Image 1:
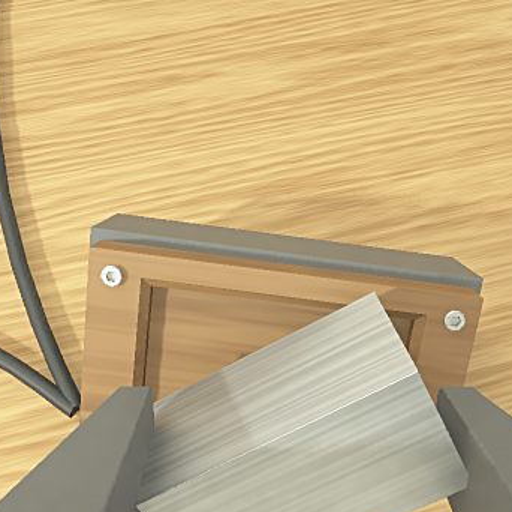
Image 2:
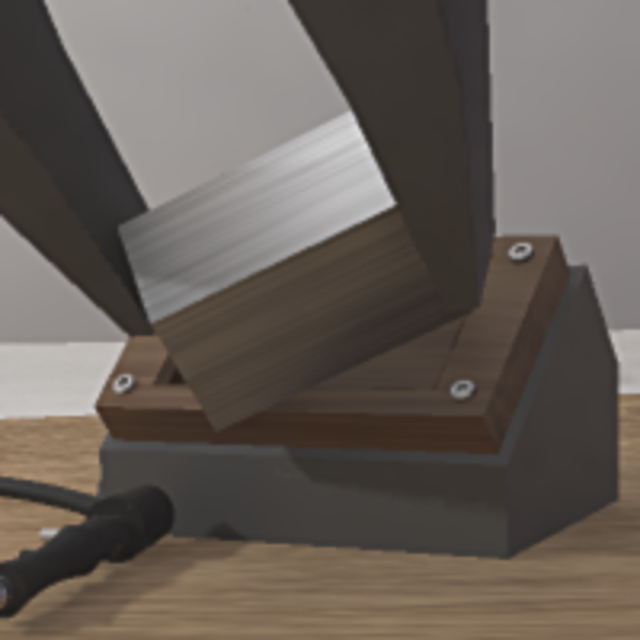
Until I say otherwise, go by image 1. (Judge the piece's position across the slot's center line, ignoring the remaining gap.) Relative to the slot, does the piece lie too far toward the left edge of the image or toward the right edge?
It lies too far toward the right edge.
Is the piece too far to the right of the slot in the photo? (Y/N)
Y
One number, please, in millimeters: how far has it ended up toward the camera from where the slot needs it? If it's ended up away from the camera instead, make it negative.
-4 mm
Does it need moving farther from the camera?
No.
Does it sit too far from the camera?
Yes.
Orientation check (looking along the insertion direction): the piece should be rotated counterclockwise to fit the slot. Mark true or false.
False
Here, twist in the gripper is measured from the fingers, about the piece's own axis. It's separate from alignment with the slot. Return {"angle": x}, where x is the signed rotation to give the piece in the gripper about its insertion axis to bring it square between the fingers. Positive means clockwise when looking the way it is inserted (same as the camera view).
{"angle": 28}
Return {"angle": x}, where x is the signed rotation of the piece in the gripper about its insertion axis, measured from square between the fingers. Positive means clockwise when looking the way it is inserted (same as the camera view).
{"angle": -28}
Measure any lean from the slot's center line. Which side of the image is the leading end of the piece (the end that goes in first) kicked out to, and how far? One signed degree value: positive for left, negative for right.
3°
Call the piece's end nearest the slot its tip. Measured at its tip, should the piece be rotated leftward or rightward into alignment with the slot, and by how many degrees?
Rightward, 3°
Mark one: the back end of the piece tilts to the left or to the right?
right
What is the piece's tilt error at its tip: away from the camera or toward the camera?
The tip is off by 8° toward the camera.
